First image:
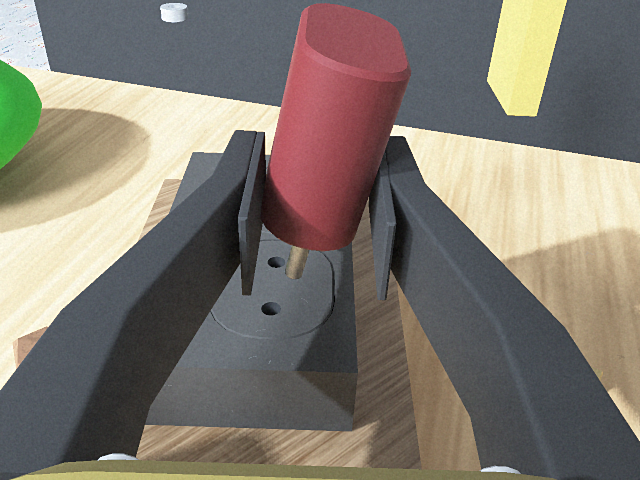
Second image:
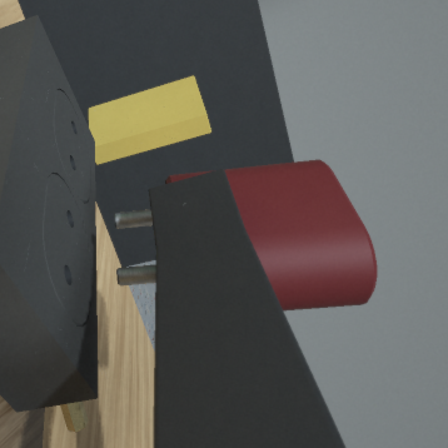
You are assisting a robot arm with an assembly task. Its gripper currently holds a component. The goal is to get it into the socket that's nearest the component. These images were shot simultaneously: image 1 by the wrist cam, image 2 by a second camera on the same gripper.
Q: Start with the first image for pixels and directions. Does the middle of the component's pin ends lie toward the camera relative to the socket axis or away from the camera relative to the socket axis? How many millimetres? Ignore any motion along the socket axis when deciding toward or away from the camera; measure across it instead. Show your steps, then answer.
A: The first image: tip at x=294, y=251, socket at x=273, y=284
The second image: tip at x=115, y=247, socket at x=69, y=245
Let g be the gap along the axis, d the offset away from the first image's camera, and s the offset to the right in the first image
s ≈ 5.5 mm
In the first image it looks 8.4 mm out along the axis: 0.76 g + 0.65 d - 0.01 s = 8.4
In the second image it looks 3.4 mm across the axis (down is positive): -0.77 d + 0.64 s = 3.4
Solving: g = 11.0 mm, d = 0.2 mm
Answer: 0.2 mm away

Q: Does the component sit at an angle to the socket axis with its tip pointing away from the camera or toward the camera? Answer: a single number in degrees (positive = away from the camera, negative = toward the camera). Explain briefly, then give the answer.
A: If it were straight, the component would be seen about 53° from end-on
It's seen about 53° from end-on
Its back end leans 53 - 53 = 0°
Answer: 0

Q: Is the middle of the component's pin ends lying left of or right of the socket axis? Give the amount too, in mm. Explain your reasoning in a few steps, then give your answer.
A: Tip at x=294, y=251, socket at x=273, y=284
Gap along the axis ≈ 10.9 mm
Pushed straight in, it lands at x=294, y=283
Its miss has a component of 20.7 px right
Scale that way ≈ 3.76 px/mm
Offset = 20.7 / 3.76 = 5.5 mm
Answer: 5.5 mm right

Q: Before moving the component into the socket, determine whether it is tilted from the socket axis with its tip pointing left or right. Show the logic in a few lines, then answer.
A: Tip at x=294, y=251
50 mm back along its center line: x=346, y=66
If it were straight, that would be at x=297, y=59
The difference has a component of 49.3 px right
At about 4.8 px/mm, that's 49.3 / 4.8 = 10.3 mm
Its back end leans asin(10.3 / 50) = 12° that way, so its tip points left
Answer: left

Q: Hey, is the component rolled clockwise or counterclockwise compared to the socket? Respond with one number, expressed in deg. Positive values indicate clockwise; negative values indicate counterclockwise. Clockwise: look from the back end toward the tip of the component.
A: 0

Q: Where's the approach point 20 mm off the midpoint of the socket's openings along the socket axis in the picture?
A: x=272, y=222

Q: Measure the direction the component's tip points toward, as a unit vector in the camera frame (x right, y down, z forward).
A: [-0.24, 0.78, 0.58]

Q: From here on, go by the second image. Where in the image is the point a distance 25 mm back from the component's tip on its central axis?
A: x=212, y=238

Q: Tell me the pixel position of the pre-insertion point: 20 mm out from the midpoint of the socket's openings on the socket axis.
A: x=143, y=227

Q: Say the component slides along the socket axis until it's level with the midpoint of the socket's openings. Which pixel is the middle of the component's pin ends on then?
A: x=76, y=256
